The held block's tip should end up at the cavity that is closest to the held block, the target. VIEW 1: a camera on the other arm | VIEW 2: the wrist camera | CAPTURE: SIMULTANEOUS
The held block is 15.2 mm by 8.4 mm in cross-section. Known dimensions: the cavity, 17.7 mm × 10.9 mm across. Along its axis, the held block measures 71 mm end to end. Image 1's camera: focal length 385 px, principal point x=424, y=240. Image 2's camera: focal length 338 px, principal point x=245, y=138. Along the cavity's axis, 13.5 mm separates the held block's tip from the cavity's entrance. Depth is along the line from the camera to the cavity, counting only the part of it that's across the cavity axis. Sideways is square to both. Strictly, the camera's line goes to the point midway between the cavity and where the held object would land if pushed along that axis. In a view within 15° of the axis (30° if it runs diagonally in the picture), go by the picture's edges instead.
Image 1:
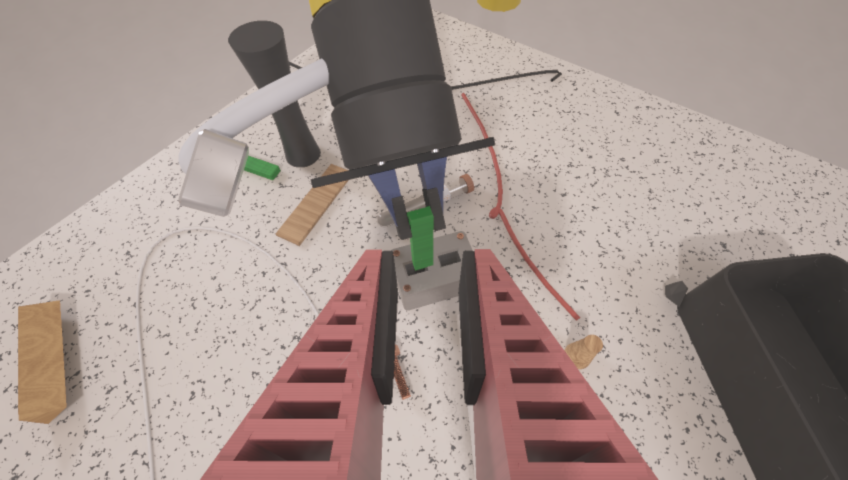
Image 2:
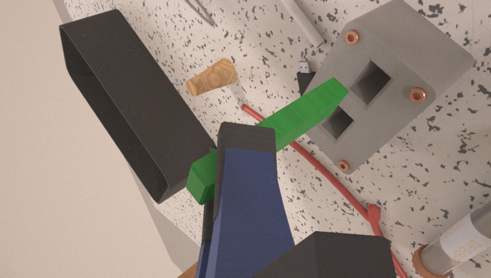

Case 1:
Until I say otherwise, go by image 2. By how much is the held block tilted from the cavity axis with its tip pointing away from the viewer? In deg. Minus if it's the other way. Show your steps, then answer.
Tip at x=333, y=95
50 mm back along its center line: x=244, y=154
If it were straight, that would be at x=243, y=155
The difference has a component of 1.0 px toward the viewer
At about 1.44 px/mm, that's 1.0 / 1.44 = 0.7 mm
Its tail end leans asin(0.7 / 50) = 1° that way, so its tip points away from the viewer
Answer: +1
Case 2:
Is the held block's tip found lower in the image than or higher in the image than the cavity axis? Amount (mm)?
4.2 mm higher
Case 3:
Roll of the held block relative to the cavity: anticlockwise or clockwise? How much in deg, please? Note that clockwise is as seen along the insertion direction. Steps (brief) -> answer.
Across its tip, its midline runs from x=327, y=89 to x=339, y=101
Matched to the cavity, that would run from x=327, y=89 to x=339, y=101
So it's rolled about 0°
Answer: 0°
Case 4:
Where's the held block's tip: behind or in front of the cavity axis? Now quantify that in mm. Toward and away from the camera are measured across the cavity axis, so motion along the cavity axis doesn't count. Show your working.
Image 2: tip at x=333, y=95, cavity at x=366, y=85
Image 1: tip at x=422, y=263, cavity at x=416, y=266
Let g be the gap along the axis, d the offset away from image 2's camera, and s the offset downward in image 2
s ≈ -4.2 mm
In image 2 it looks 12.6 mm out along the axis: 0.63 g + 0.78 d + 0.02 s = 12.6
In image 1 it looks 5.3 mm across the axis (right is positive): 1.0 d + 0.02 s = 5.3
Solving: g = 13.5 mm, d = 5.4 mm
Answer: 5.4 mm behind
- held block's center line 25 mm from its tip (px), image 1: x=422, y=248
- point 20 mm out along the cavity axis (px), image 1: x=415, y=255
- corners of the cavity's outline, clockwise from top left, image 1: x=404, y=264, x=424, y=258, x=428, y=269, x=407, y=275
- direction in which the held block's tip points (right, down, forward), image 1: [0.02, 0.51, 0.86]
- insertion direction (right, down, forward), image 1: [0.01, 0.51, 0.86]
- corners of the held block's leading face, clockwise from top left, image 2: x=335, y=78, x=347, y=90, x=331, y=111, x=320, y=100
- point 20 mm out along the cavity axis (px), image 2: x=338, y=105
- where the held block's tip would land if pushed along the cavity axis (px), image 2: x=352, y=82
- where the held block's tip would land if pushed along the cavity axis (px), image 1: x=423, y=271
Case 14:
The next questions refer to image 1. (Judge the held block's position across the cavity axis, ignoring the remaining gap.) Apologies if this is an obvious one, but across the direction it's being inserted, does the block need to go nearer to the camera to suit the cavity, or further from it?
further
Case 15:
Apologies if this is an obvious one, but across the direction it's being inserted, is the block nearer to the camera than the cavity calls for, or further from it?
nearer
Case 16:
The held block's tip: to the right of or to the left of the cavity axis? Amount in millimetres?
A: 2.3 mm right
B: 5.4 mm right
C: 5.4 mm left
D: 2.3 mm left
B
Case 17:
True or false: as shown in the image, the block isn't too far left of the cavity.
True
